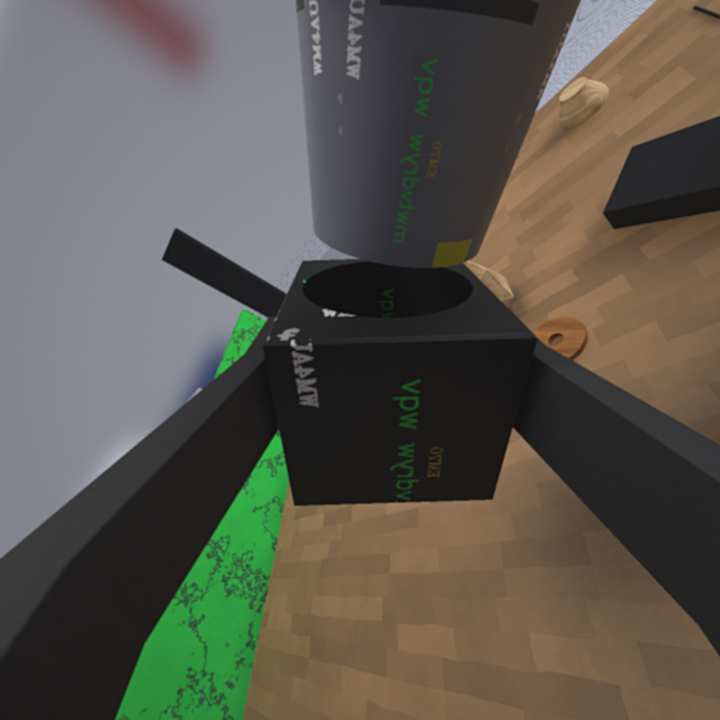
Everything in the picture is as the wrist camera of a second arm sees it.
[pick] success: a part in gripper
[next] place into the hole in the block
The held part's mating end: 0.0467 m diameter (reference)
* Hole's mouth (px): (386, 283)
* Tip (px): (396, 232)
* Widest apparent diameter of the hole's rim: 170 px
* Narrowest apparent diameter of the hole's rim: 57 px
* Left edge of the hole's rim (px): (304, 282)
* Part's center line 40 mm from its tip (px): (425, 41)
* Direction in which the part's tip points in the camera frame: [-0.09, 0.78, 0.62]
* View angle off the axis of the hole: 71 degrees
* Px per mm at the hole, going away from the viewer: 1.1
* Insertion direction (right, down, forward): [0.02, 0.86, 0.52]
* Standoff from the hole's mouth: 15.4 mm
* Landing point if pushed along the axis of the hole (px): (394, 285)
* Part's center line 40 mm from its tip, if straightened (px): (401, 44)
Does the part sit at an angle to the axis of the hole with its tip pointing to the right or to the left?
Left
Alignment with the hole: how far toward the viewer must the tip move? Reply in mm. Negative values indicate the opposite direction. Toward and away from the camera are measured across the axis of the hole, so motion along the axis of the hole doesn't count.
-2.1
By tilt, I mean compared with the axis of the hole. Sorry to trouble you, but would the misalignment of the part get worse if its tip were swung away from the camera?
Yes
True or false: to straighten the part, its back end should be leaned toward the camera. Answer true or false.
false
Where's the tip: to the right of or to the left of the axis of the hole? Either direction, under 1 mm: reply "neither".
Right
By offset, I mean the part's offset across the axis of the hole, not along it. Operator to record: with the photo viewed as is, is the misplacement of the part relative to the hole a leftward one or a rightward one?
Rightward
